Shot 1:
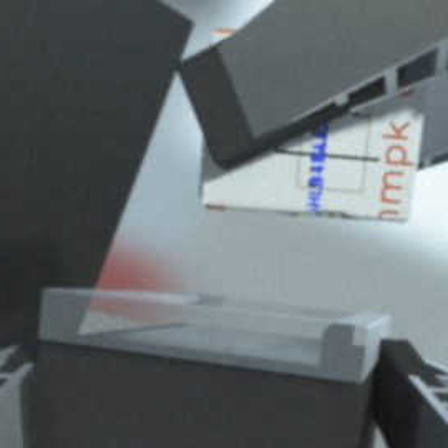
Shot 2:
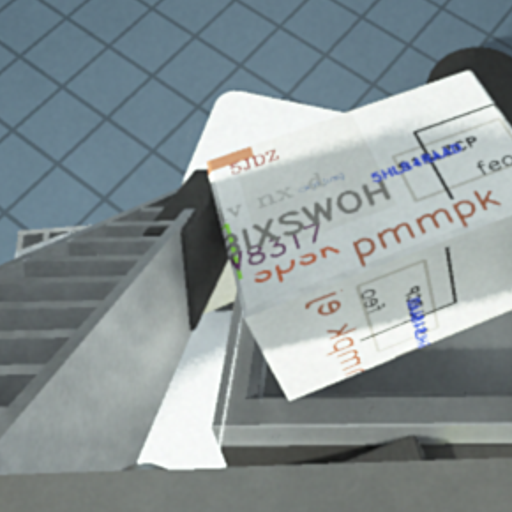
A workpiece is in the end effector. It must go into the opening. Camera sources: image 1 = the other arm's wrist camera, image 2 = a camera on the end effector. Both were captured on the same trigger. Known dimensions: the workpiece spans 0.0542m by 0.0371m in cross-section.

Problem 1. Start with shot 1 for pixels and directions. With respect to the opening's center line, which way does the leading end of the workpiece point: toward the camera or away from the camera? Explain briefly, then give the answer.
If it were straight, the workpiece would be seen about 96° from end-on
It's seen about 88° from end-on
Its back end leans 96 - 88 = 8° toward the camera, so its leading end points away from the camera
Answer: away
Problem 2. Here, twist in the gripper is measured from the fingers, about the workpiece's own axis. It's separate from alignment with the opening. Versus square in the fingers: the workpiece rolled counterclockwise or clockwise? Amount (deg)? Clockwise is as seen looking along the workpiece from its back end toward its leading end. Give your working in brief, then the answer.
Across its leading end, its midline runs from (204, 202) to (367, 214)
Square in the fingers, that would run from (207, 201) to (369, 215)
So it's rolled about 19° counterclockwise
Answer: counterclockwise, 19°
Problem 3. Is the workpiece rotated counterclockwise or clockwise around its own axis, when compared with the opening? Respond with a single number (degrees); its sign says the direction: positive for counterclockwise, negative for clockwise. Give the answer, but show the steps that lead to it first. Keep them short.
Across its leading end, its midline runs from (204, 202) to (367, 214)
Matched to the opening, that would run from (208, 201) to (369, 215)
So it's rolled about 20° counterclockwise
Answer: 20
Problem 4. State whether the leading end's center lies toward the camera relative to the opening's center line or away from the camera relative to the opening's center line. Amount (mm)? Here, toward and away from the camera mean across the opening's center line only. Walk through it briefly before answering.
Shot 1: leading end at (286, 208), opening at (250, 304)
Shot 2: leading end at (395, 271), opening at (395, 305)
Let g be the gap along the axis, d the offset away from shot 1's camera, and s the offset to the right in shot 1
s ≈ 5.7 mm
In shot 1 it looks 21.3 mm out along the axis: 1.0 g + 0.04 d = 21.3
In shot 2 it looks 0.1 mm across the axis (right is positive): 0.97 d + 0.23 s = 0.1
Solving: g = 21.3 mm, d = -1.2 mm
Answer: toward, 1.2 mm
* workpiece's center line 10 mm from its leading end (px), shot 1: (290, 160)
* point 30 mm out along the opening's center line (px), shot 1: (264, 165)
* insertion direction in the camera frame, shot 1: [-0.10, 0.99, 0.08]
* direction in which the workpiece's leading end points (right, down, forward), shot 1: [-0.08, 0.97, 0.22]
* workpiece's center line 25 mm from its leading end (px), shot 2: (375, 191)
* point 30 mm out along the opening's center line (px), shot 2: (395, 222)
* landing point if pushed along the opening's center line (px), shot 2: (395, 327)
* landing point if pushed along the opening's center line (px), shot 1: (276, 307)
